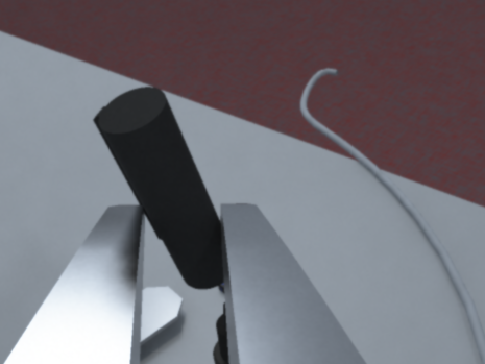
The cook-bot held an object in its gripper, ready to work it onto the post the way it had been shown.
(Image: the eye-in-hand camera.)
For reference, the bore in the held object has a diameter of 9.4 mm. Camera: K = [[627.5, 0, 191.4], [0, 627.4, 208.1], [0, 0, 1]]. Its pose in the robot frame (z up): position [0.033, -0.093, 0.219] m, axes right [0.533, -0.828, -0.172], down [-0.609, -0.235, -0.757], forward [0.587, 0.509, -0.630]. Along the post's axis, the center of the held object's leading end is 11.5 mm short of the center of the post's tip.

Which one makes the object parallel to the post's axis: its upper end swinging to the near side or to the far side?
far side
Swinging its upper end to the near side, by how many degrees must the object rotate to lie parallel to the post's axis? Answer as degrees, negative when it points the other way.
-4
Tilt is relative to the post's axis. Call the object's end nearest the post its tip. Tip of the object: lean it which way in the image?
Left
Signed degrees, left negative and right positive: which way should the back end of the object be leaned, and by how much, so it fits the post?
+9°
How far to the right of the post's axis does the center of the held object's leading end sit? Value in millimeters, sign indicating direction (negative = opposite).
-2
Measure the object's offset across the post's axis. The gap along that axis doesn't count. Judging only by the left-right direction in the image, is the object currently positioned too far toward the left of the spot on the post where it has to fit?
Yes
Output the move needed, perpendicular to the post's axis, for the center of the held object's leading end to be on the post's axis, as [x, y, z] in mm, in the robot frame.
[0.8, -2.4, 0.0]
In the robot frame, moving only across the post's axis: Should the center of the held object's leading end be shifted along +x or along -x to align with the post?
+x
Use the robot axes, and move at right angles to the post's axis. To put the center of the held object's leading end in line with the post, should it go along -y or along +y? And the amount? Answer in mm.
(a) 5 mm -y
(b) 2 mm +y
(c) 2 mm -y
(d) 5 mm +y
c
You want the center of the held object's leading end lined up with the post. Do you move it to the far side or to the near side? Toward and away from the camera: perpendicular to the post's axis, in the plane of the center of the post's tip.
near side
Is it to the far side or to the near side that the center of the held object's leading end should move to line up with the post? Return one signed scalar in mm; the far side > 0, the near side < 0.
-1
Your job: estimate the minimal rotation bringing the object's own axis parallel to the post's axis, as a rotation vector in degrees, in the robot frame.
[5, 9, 0]
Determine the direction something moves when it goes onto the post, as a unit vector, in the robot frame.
[0.00, 0.00, -1.00]
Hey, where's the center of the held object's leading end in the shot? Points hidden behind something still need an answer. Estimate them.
[209, 267]
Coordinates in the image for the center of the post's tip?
[228, 305]
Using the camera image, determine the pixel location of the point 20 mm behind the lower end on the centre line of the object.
[176, 200]
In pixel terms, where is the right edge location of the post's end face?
[234, 303]
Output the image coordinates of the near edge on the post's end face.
[229, 309]
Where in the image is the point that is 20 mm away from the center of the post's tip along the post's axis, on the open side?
[215, 237]
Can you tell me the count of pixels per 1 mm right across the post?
4.6
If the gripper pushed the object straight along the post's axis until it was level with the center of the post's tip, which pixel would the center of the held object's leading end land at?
[217, 304]
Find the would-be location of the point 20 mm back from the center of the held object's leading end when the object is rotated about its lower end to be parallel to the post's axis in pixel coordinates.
[192, 191]
